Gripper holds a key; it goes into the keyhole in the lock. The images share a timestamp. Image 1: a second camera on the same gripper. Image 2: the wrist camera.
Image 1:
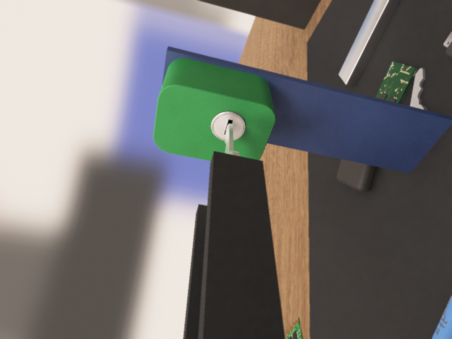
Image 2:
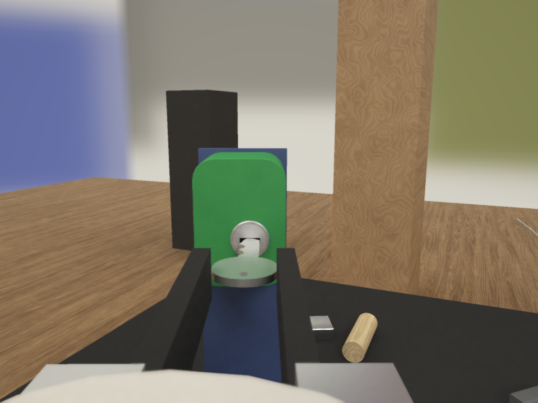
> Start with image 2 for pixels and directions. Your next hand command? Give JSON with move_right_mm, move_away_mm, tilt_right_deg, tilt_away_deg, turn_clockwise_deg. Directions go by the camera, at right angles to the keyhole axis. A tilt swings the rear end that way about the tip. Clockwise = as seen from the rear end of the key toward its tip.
{"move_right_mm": 0.0, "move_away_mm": -0.1, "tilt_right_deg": 0, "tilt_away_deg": 0, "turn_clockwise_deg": 0}
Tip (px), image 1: (228, 127)
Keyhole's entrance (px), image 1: (228, 127)
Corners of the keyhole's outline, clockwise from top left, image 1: (228, 119), (233, 120), (228, 135), (224, 134)
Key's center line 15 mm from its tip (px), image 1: (228, 145)
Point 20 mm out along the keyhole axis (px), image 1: (228, 151)
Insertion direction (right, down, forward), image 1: [0.00, -0.66, 0.75]
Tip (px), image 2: (249, 240)
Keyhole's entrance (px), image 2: (249, 240)
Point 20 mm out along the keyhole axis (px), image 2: (247, 254)
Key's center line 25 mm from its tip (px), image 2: (246, 258)
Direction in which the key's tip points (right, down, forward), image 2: [0.00, -0.20, 0.98]
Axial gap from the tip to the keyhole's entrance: 0.2 mm
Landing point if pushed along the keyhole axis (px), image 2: (249, 240)
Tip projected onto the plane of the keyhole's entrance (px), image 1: (228, 127)
